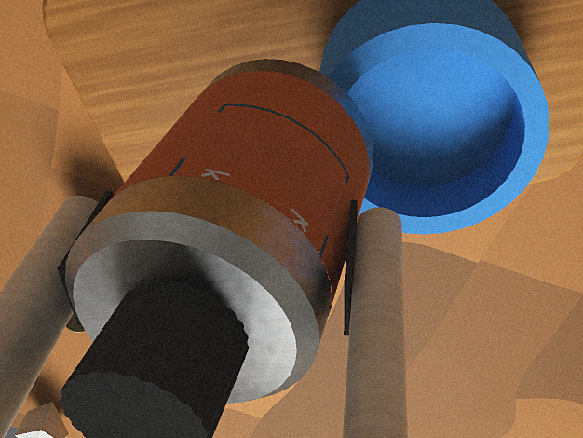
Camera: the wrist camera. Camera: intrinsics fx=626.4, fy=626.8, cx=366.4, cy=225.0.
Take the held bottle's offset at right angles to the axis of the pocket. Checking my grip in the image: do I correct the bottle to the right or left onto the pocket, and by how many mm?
Right, 23 mm
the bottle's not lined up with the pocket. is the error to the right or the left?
to the left
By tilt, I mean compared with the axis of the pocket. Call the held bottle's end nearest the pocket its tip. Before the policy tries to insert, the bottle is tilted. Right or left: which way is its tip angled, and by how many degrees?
Right, 9 degrees
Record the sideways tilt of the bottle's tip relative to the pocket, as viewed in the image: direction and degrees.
Right, 9°
